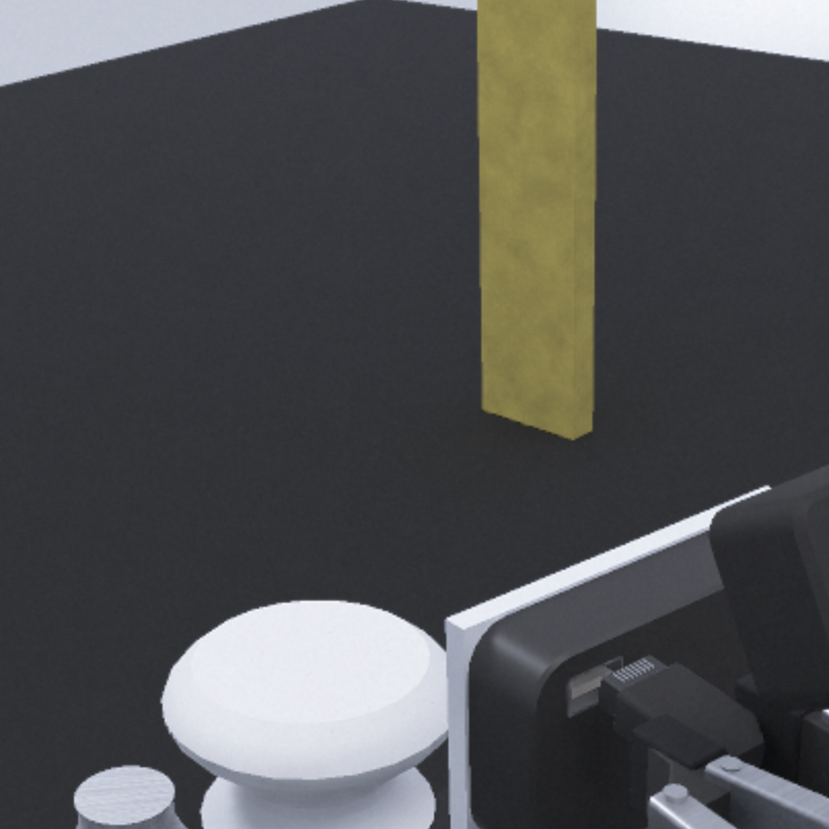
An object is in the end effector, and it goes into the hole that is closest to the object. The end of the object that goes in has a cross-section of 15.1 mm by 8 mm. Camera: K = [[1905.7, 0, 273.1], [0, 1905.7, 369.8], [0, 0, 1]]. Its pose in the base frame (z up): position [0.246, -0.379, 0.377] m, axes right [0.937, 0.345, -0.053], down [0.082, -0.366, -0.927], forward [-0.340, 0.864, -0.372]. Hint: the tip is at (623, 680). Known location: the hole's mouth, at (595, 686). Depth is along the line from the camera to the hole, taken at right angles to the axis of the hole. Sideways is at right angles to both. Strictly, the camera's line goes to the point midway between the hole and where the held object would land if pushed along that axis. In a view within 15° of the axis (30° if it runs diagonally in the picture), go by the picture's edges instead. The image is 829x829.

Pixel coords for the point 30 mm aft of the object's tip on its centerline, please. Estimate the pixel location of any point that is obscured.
(729, 754)
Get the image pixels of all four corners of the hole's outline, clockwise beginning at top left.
(569, 681), (620, 658), (620, 690), (569, 714)
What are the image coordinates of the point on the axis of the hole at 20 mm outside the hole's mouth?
(661, 724)
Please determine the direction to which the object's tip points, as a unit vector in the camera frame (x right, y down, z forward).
[-0.59, -0.39, 0.70]
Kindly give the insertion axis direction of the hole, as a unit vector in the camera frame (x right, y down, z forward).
[-0.57, -0.28, 0.77]
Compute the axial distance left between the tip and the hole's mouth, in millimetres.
8 mm
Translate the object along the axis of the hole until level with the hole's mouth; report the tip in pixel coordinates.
(598, 666)
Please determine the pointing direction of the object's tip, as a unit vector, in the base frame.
[-0.83, 0.55, 0.13]
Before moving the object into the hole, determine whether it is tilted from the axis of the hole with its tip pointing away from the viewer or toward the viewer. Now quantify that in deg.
toward, 6°
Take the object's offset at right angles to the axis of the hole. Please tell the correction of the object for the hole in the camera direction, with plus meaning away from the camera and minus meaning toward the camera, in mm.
+2 mm
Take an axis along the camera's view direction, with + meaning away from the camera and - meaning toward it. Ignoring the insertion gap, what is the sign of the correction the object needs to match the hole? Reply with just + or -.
+
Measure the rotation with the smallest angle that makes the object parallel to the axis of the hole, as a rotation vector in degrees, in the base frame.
[-4, -6, -1]
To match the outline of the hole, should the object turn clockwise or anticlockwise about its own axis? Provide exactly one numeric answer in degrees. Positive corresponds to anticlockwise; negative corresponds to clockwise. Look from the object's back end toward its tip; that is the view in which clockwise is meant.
1
